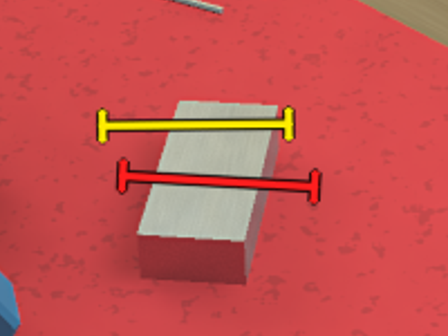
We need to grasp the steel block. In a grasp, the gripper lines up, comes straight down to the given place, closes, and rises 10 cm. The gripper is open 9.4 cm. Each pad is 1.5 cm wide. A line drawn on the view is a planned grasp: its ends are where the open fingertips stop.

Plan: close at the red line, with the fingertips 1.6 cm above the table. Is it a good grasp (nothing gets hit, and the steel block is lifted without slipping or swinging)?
Yes.
